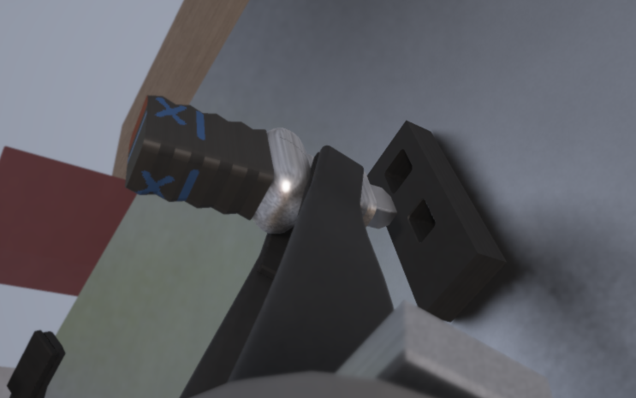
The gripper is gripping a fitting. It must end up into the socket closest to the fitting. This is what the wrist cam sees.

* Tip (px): x=389, y=210
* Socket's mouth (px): x=420, y=220
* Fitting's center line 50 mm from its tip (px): x=200, y=158
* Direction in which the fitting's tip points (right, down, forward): [0.81, 0.23, 0.54]
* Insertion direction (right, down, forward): [0.78, 0.27, 0.56]
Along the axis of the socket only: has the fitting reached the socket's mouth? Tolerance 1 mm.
No
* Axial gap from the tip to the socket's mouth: 10.8 mm
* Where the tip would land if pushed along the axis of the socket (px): x=420, y=221
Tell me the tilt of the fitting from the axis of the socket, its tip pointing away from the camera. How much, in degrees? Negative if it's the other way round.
-1
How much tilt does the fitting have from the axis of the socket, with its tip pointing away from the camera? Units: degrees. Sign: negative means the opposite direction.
-1
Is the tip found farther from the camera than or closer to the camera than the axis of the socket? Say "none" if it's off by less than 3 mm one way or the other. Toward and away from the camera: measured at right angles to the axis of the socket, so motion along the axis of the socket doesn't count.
none
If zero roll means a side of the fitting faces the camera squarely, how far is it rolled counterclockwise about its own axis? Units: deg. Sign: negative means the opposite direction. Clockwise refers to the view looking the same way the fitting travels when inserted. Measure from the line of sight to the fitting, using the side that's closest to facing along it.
-35
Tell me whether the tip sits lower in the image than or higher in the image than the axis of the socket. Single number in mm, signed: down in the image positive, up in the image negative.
0.2
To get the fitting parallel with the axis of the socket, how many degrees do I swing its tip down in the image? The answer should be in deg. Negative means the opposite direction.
2
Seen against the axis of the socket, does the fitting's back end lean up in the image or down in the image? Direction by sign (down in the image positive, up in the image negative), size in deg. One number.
2
